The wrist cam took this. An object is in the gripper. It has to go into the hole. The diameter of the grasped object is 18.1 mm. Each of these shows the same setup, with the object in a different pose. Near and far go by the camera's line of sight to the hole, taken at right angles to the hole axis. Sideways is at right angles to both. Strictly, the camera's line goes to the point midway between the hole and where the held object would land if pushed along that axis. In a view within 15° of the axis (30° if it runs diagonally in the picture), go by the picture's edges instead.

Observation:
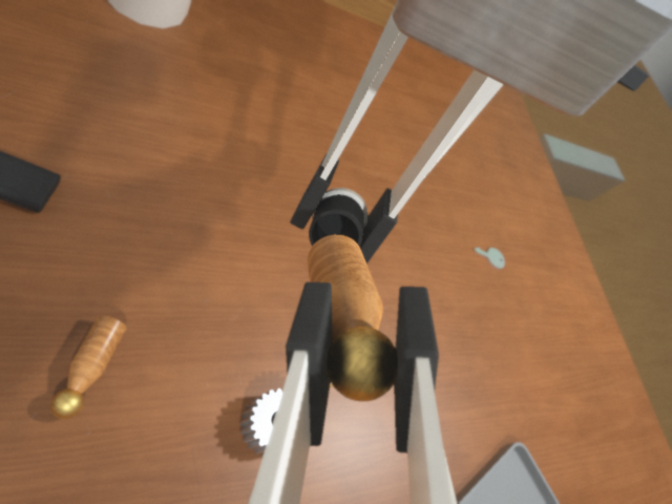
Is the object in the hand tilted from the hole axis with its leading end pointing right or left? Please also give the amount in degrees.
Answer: left, 12 degrees
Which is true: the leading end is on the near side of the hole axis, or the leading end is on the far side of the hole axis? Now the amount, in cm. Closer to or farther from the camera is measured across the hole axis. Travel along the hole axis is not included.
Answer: near side, 0.57 cm
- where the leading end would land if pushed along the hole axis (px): (342, 223)

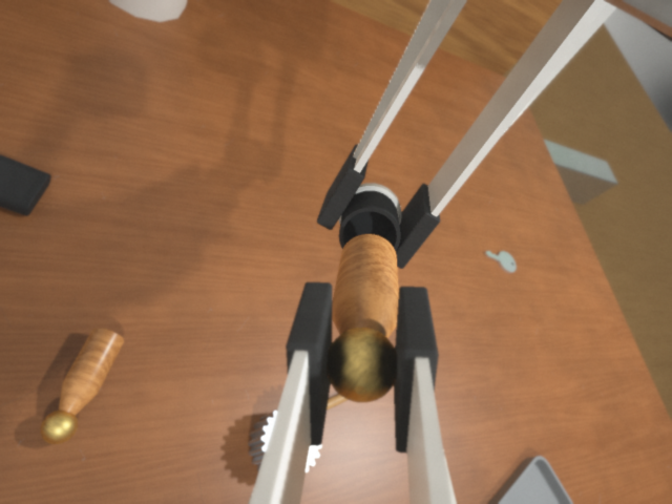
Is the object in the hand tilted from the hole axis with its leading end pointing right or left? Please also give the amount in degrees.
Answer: right, 1 degree
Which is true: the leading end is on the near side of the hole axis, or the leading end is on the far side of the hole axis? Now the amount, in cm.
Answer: far side, 0.31 cm
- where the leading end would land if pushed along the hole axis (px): (368, 245)

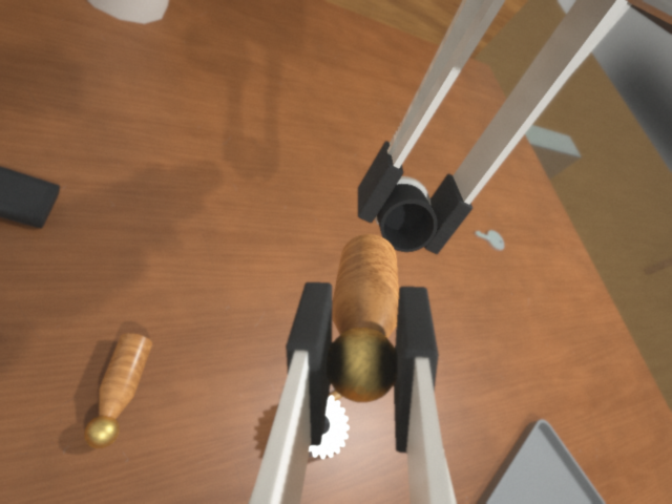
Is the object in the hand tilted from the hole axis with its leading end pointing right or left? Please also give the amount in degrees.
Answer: right, 5 degrees
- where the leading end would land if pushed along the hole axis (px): (363, 229)

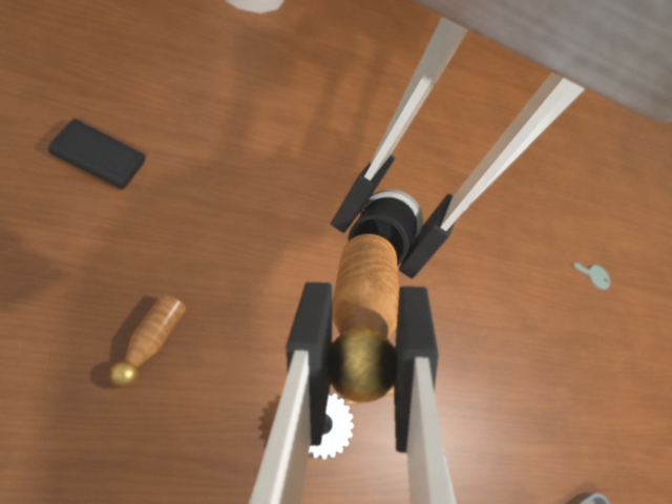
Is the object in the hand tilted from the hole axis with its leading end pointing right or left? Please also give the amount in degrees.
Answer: left, 12 degrees
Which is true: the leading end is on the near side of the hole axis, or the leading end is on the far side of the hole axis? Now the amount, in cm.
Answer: 0.00 cm
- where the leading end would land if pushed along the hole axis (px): (377, 243)

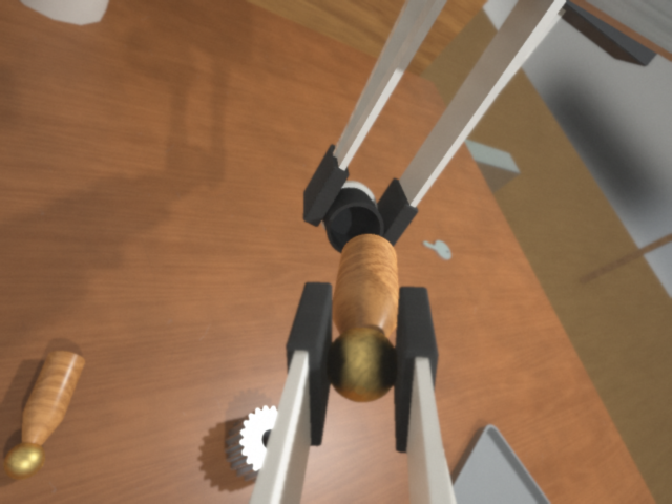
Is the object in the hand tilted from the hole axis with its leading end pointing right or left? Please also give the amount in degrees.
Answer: right, 11 degrees
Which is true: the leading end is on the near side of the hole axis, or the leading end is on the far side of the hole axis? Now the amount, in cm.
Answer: far side, 0.17 cm
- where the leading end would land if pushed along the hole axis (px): (358, 233)

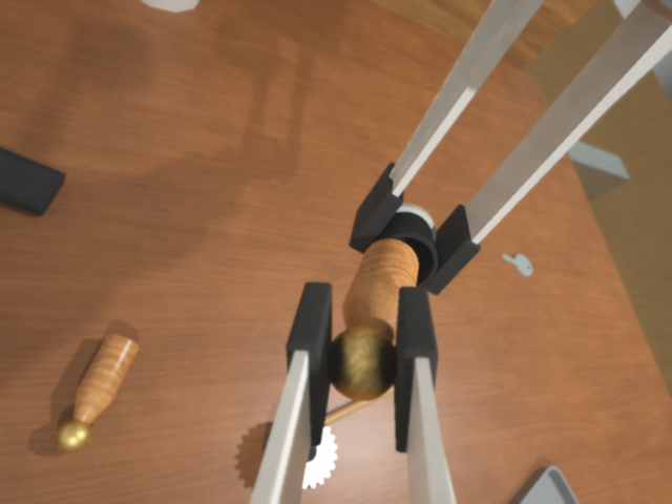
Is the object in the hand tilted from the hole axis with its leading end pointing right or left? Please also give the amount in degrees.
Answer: right, 7 degrees
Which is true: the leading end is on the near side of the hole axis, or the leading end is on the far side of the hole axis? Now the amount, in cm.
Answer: near side, 0.08 cm
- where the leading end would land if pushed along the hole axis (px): (390, 261)

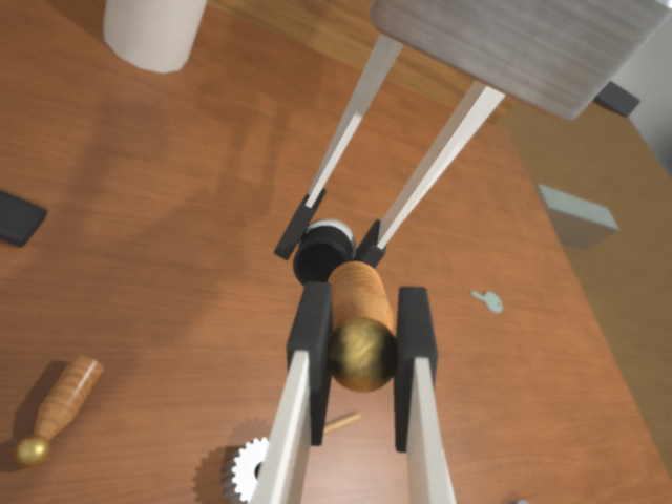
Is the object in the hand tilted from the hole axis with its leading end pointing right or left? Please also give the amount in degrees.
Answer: left, 3 degrees
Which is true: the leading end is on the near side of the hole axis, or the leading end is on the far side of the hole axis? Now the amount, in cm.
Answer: near side, 0.31 cm
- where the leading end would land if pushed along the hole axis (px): (357, 267)

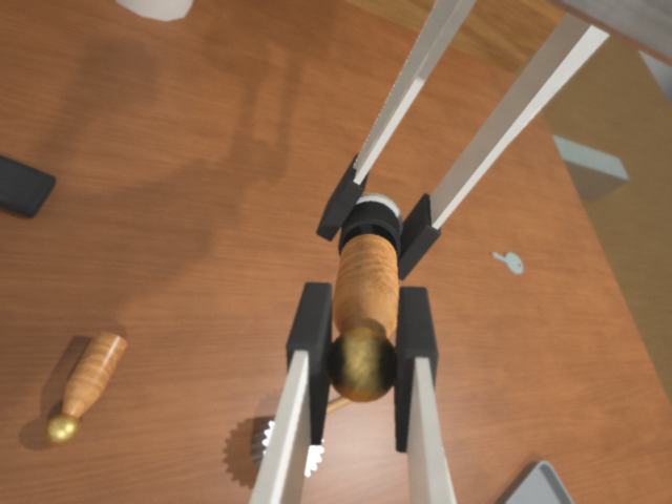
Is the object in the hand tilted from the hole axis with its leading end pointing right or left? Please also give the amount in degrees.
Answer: 0 degrees
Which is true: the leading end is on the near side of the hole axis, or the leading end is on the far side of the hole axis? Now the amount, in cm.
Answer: 0.00 cm
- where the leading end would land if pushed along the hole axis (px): (369, 248)
